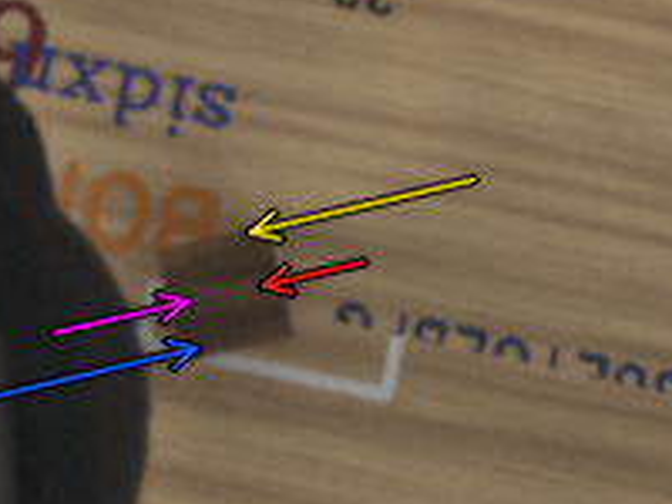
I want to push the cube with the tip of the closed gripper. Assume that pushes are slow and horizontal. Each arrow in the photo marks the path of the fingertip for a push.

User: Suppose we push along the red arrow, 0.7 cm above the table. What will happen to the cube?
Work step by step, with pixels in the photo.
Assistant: The push goes from [363, 262] to [263, 286].
In the photo, it goes mostly left.
The center of mass is at [225, 294].
The push's line passes through the center of mass.
Pushing left, through the center of mass, slides it with almost no turn.
Answer: It slides along with almost no turn.
